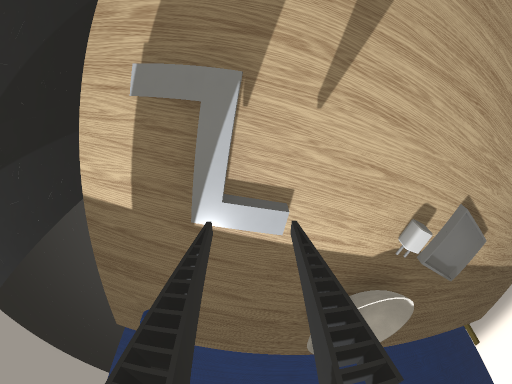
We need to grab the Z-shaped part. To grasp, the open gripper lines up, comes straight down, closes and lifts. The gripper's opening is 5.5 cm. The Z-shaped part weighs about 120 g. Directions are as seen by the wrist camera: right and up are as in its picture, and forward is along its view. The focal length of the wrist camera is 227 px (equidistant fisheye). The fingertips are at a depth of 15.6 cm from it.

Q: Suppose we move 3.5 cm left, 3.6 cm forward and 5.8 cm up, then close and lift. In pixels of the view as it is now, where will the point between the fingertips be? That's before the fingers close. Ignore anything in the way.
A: (212, 153)

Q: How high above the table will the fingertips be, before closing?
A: 1.4 cm

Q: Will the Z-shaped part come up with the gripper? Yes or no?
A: Yes

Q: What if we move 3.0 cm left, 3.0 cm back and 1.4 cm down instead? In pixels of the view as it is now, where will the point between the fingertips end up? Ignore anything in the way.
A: (199, 258)

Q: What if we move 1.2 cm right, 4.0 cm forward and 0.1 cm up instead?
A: (266, 219)

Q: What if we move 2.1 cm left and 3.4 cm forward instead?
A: (228, 221)

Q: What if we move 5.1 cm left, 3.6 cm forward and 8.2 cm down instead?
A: (198, 305)
